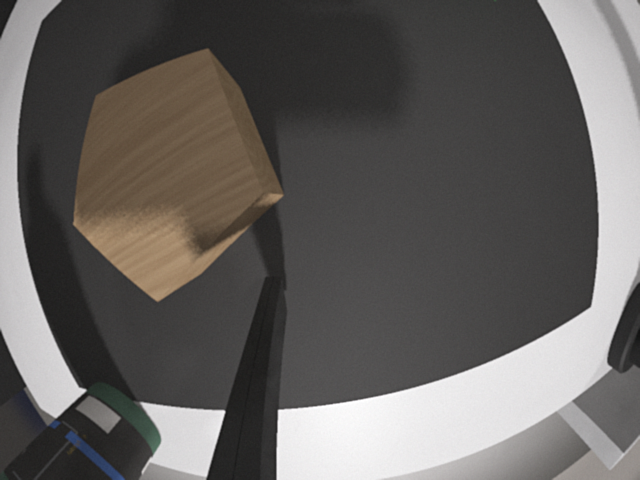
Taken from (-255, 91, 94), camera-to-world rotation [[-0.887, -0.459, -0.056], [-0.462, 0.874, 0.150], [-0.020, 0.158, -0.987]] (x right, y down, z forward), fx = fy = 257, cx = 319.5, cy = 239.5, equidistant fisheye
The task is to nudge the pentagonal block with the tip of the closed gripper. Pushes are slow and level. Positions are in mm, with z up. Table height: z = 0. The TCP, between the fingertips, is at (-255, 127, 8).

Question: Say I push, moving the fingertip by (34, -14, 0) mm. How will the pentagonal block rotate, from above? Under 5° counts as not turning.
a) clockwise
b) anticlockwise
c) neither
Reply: c
